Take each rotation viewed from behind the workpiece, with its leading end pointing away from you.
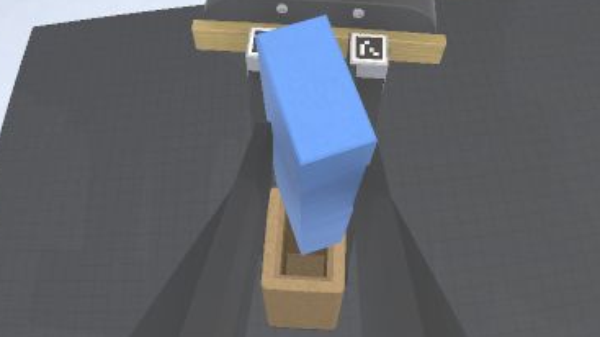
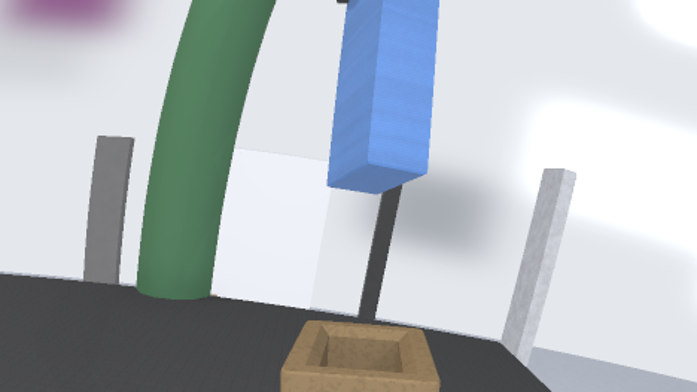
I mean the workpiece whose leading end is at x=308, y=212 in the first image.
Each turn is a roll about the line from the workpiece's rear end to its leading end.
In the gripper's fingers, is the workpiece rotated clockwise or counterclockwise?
counterclockwise
